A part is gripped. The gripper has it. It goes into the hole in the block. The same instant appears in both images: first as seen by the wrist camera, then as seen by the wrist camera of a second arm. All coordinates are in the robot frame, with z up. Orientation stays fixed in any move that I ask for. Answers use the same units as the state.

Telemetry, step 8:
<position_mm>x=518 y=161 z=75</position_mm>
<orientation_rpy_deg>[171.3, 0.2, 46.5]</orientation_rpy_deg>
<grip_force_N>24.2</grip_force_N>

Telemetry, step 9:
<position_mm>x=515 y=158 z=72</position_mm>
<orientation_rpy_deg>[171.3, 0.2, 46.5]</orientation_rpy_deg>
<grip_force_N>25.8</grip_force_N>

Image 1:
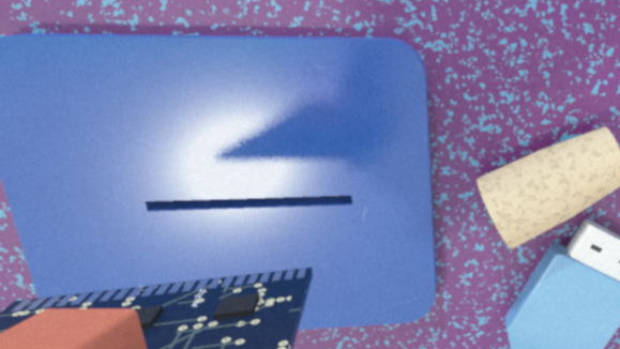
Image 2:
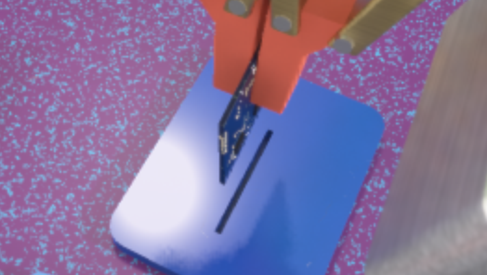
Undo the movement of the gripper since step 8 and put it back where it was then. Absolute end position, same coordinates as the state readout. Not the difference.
x=518 y=161 z=75
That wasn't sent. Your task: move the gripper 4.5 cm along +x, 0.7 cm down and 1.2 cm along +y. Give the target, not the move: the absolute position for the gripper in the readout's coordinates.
x=560 y=170 z=65
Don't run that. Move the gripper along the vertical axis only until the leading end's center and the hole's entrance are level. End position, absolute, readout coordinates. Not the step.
x=515 y=158 z=32
